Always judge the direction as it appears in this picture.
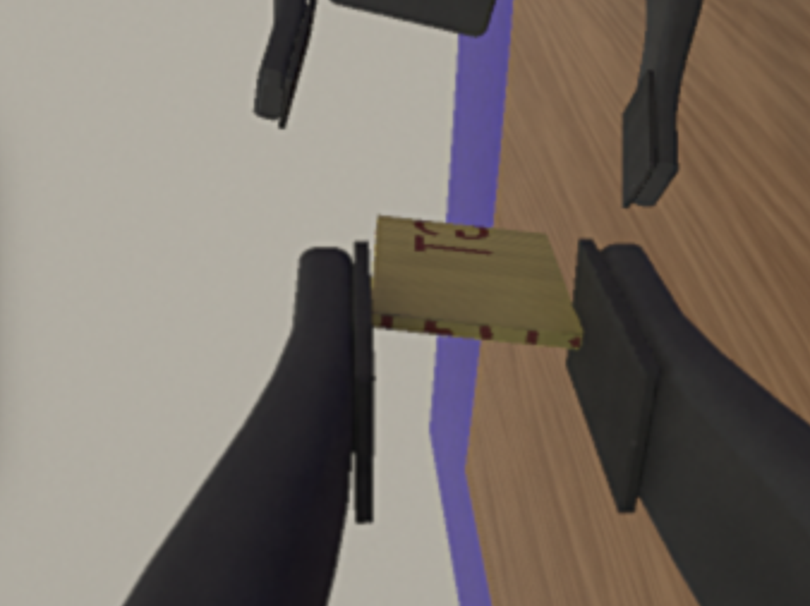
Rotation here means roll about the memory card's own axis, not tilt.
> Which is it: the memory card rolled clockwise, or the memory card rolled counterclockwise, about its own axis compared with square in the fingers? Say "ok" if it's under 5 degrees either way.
Clockwise
